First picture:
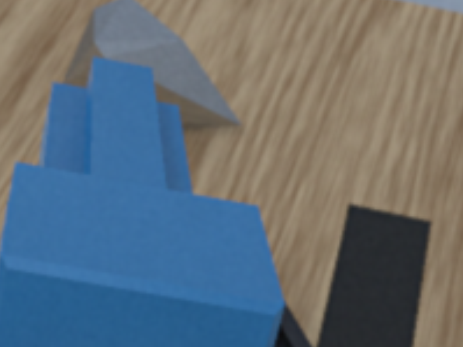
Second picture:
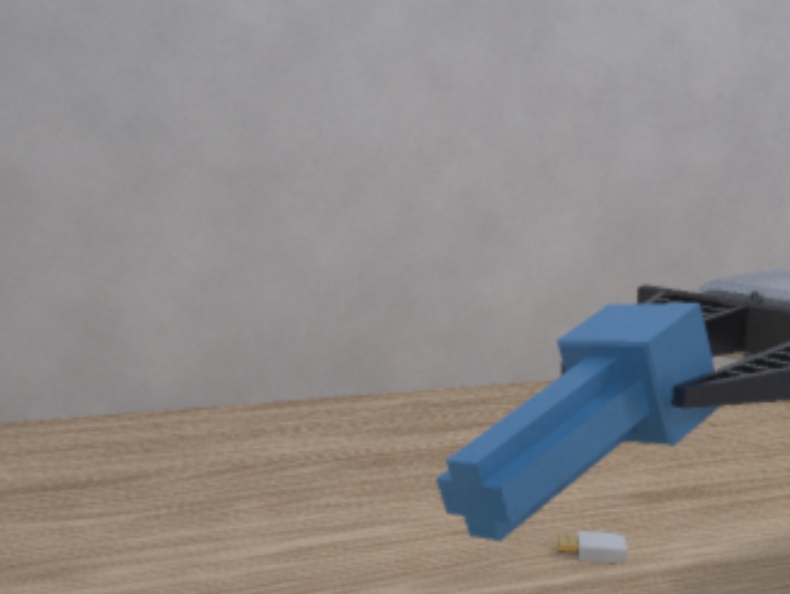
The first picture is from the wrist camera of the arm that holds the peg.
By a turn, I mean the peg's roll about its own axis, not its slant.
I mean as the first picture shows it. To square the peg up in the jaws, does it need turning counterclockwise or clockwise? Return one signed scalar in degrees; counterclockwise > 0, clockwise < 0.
10

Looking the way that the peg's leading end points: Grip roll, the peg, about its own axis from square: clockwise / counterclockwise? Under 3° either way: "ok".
clockwise
